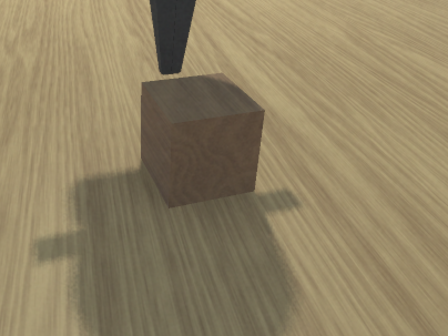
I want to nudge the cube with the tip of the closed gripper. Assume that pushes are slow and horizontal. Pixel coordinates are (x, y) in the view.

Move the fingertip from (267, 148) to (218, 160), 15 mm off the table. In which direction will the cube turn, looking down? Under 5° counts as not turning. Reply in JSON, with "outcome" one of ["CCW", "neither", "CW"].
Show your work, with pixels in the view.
In the view, it goes mostly left.
The center of mass is at (197, 136). Projected to the push's height, it's at (196, 152).
The push's line passes below the center of mass.
Pushing left, below the center of mass, turns it clockwise.
Answer: {"outcome": "CW"}
